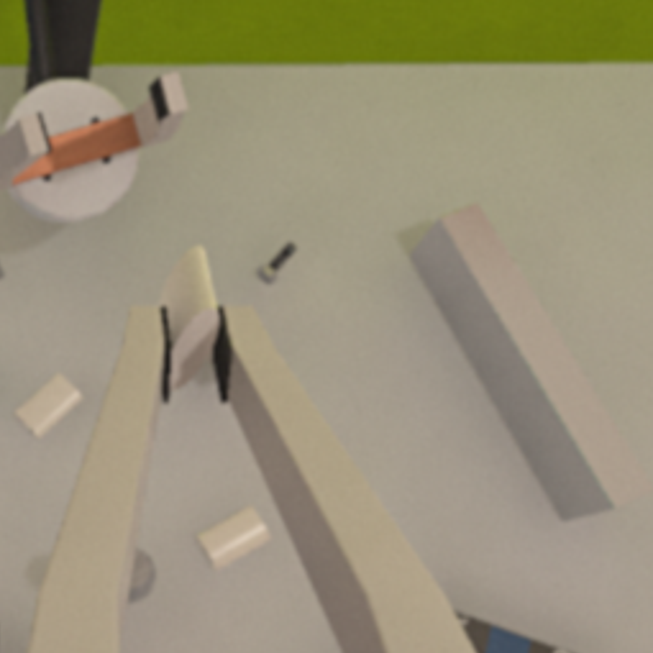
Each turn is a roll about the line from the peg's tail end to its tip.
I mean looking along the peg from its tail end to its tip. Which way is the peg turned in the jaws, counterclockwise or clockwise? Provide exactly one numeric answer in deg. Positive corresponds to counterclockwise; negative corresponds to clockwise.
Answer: -22
